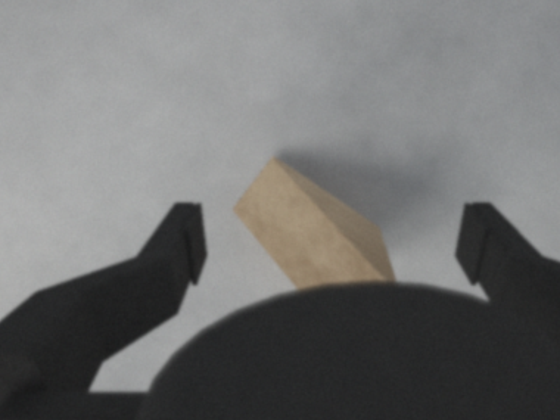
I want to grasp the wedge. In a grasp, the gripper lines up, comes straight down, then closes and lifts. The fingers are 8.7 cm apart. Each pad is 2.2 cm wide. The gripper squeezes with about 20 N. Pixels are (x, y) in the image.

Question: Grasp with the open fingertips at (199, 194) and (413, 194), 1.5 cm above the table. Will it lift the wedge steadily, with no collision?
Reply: No
